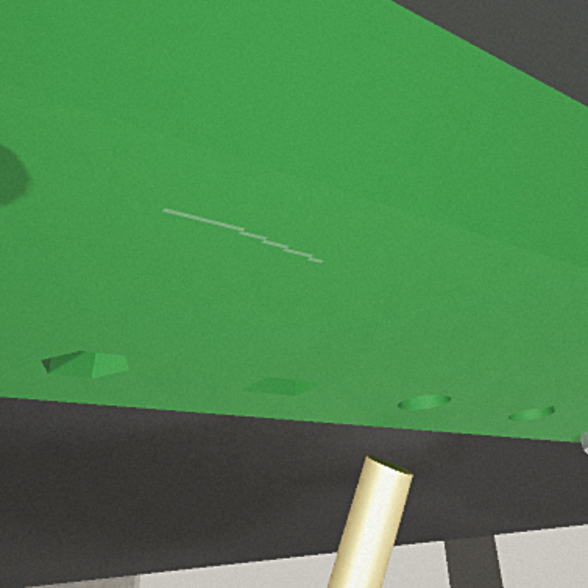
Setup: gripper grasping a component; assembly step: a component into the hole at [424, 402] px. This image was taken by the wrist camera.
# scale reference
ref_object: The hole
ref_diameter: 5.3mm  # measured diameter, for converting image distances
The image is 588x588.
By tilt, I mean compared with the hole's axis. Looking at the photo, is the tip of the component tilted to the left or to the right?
To the right.

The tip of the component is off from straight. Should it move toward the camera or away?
away

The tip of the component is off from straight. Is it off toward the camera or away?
toward

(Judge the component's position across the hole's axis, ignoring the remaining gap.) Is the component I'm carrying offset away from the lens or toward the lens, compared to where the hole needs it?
It's offset away from the lens.

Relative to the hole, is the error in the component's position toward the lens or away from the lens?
Away from the lens

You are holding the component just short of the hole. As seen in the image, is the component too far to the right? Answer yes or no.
No
